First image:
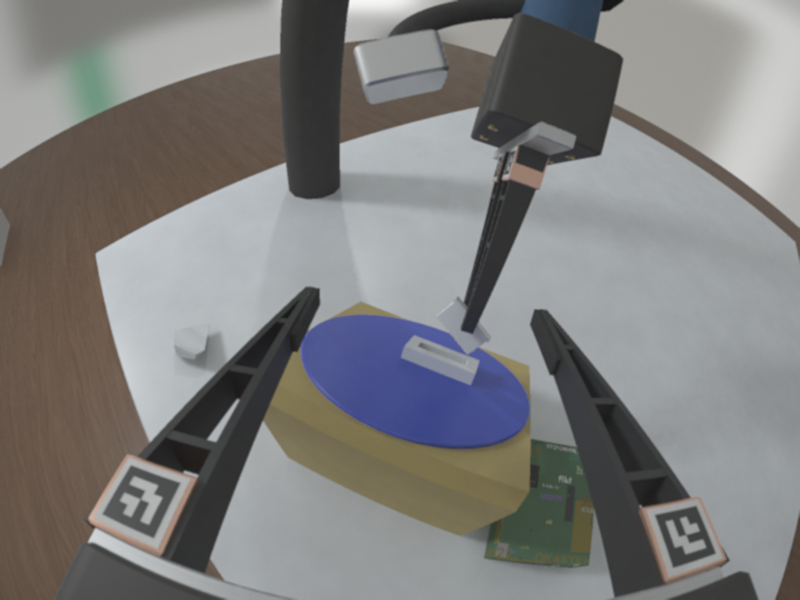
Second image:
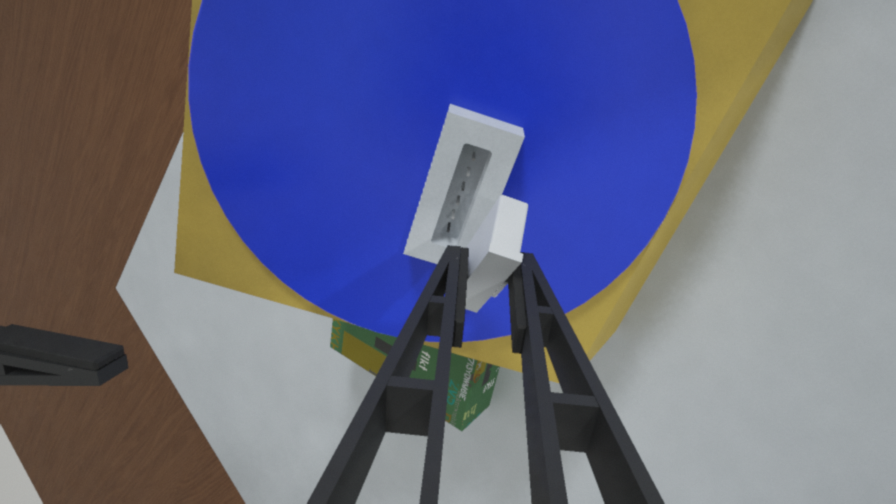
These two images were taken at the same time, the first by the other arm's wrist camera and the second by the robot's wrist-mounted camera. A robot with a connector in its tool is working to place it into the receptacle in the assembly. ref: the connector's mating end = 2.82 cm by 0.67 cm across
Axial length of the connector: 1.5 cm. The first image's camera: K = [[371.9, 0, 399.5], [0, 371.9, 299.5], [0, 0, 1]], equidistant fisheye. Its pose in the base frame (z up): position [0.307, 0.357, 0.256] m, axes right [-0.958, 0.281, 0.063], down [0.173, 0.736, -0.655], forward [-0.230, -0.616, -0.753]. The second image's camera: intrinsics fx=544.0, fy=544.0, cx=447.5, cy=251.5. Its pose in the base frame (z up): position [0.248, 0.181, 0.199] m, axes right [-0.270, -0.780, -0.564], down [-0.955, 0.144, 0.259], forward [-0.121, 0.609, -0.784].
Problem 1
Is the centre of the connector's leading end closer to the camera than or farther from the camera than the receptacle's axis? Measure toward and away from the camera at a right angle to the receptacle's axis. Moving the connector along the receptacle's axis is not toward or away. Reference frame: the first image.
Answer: Farther
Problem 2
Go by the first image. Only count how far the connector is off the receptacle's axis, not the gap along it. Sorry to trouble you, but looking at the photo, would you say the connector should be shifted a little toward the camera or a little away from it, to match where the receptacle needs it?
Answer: toward
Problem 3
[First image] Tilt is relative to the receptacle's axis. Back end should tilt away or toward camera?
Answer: away
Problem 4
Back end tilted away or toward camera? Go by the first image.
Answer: toward
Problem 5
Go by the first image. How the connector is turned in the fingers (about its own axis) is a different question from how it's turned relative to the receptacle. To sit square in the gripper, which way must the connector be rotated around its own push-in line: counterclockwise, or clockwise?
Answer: It must be rotated counterclockwise, by 14 degrees.
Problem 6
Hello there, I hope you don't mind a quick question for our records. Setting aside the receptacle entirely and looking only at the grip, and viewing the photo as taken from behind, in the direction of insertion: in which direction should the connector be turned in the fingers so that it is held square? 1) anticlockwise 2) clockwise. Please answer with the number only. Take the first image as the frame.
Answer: 1
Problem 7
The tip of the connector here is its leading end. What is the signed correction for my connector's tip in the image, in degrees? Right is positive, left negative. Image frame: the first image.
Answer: 31°
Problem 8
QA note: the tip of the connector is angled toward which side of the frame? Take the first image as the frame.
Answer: Left
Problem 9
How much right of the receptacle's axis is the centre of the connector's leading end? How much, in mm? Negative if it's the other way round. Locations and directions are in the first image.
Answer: 1
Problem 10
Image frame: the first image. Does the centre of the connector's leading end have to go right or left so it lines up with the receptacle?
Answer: Left
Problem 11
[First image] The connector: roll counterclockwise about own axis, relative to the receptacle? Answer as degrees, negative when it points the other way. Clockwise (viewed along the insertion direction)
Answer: -3
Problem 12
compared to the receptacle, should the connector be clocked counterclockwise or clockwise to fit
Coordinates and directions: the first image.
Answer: counterclockwise
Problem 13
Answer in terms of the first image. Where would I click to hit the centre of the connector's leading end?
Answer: (453, 334)
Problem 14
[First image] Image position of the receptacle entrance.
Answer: (443, 353)
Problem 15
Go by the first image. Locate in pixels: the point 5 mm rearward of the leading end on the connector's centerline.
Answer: (459, 329)
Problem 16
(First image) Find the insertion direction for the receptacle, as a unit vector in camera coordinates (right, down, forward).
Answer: [-0.27, 0.91, 0.30]
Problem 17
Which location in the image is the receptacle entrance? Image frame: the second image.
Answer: (460, 199)
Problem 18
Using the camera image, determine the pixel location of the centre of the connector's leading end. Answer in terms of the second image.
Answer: (493, 229)
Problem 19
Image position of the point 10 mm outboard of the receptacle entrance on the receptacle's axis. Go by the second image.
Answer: (458, 216)
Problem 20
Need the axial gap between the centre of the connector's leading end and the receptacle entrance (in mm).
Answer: 9
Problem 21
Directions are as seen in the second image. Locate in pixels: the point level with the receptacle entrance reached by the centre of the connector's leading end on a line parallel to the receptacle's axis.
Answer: (493, 212)
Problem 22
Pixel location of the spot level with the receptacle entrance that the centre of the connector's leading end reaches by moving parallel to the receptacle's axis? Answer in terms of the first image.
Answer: (447, 348)
